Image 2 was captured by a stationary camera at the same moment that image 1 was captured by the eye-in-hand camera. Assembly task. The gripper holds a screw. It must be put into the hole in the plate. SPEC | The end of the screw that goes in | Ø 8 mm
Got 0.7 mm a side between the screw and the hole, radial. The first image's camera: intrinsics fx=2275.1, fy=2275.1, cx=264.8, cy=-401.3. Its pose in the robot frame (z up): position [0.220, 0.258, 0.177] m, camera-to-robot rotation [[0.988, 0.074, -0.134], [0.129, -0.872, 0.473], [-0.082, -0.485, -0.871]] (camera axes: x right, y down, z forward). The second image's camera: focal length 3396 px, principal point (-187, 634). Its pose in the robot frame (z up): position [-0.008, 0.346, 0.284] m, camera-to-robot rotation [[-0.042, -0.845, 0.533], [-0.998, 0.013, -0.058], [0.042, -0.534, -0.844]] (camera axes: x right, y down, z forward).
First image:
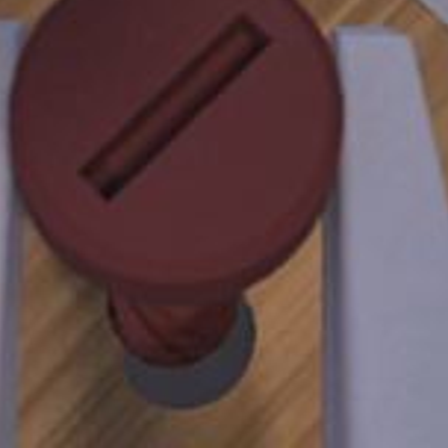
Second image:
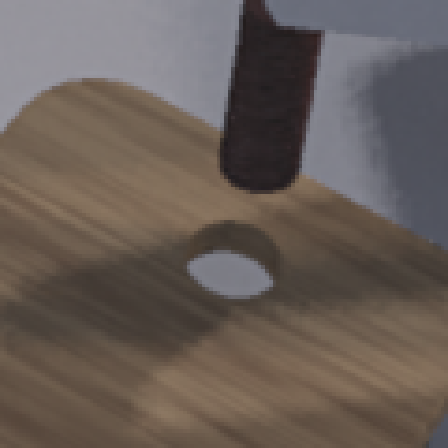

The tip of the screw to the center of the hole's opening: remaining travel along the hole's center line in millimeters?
13 mm
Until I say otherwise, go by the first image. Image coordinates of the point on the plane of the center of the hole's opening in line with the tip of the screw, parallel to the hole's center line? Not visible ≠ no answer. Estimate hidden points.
(195, 344)
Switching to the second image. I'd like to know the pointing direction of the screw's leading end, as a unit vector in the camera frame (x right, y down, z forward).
[-0.02, 0.63, 0.77]
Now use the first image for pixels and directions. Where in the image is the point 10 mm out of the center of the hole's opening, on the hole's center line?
(165, 300)
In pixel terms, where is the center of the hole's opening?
(183, 333)
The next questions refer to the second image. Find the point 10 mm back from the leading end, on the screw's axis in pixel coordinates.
(271, 88)
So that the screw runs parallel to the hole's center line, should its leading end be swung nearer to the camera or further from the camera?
Further
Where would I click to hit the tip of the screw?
(258, 168)
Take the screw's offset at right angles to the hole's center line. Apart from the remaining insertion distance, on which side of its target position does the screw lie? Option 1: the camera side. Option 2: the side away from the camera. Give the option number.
2
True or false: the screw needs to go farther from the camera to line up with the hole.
False
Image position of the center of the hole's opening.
(233, 258)
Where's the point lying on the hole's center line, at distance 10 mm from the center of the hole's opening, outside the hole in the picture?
(249, 192)
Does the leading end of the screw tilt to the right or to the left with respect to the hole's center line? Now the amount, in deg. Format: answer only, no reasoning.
3 degrees right
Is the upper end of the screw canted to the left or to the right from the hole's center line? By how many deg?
3 degrees left
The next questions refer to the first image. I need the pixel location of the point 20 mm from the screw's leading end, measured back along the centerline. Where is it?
(174, 220)
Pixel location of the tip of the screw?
(172, 303)
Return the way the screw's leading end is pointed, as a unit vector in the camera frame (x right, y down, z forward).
[-0.04, 0.49, 0.87]
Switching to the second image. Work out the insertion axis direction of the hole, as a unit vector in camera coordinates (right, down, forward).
[-0.04, 0.53, 0.84]
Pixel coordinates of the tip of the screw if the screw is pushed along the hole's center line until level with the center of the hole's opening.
(238, 251)
